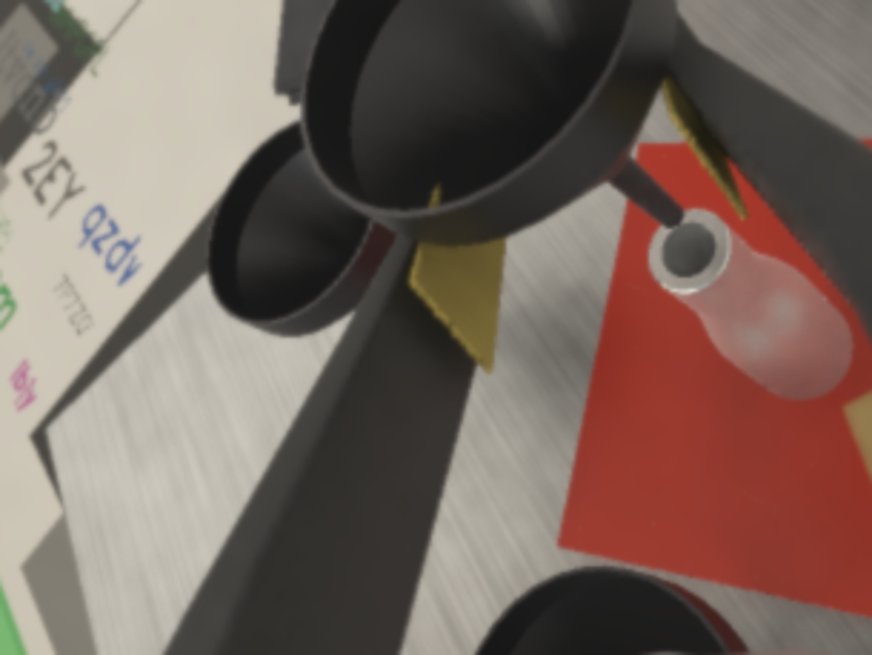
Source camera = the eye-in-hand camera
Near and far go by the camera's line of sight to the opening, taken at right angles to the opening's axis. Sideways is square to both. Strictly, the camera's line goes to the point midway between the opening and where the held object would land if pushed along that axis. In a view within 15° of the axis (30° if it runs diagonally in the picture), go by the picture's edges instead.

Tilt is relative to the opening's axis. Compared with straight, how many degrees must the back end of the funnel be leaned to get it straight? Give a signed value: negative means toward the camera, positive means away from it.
-1.6°
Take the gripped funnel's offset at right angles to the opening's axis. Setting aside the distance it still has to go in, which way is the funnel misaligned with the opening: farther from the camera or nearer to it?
Farther
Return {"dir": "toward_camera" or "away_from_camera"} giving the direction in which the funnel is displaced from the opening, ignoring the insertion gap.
{"dir": "away_from_camera"}
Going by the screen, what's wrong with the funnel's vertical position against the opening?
It's high
